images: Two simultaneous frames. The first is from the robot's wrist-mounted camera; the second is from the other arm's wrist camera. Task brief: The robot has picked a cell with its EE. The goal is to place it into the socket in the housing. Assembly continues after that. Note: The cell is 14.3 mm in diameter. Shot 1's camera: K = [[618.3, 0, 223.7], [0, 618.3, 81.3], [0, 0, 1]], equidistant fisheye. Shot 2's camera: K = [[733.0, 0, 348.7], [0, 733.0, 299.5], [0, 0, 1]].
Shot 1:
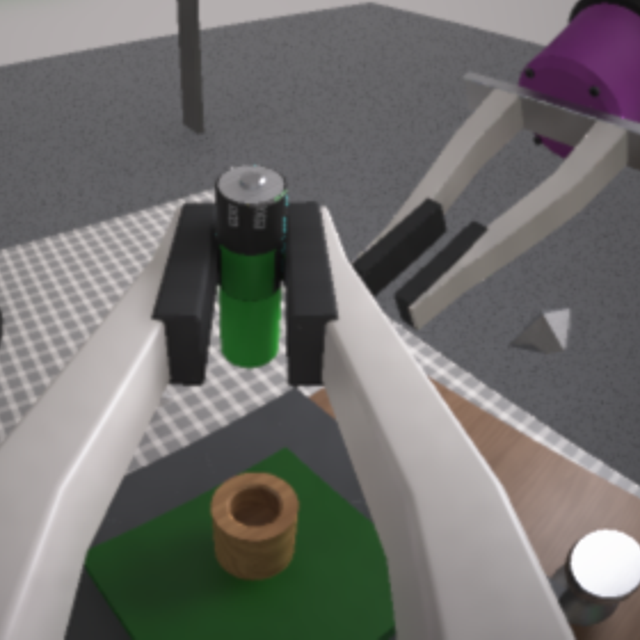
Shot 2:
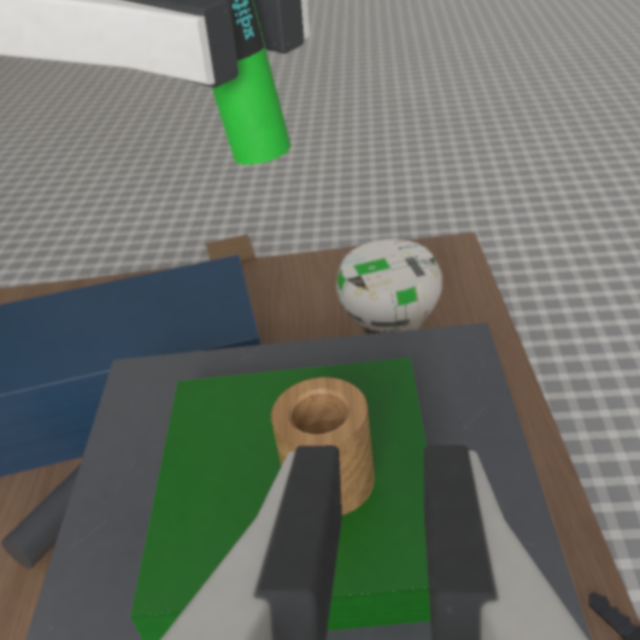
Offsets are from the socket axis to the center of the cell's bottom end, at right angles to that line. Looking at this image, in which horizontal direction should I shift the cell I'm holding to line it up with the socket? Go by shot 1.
To the right.
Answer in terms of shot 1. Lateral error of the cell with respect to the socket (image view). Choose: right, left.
Left
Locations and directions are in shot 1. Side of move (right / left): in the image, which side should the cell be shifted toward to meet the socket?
Right
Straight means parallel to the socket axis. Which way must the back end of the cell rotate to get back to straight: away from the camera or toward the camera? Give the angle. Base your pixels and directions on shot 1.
Away from the camera, 7.4°
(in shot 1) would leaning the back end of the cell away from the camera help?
yes
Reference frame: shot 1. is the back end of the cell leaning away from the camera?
no
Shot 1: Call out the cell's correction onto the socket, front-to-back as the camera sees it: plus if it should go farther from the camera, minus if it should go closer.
+6.2 mm
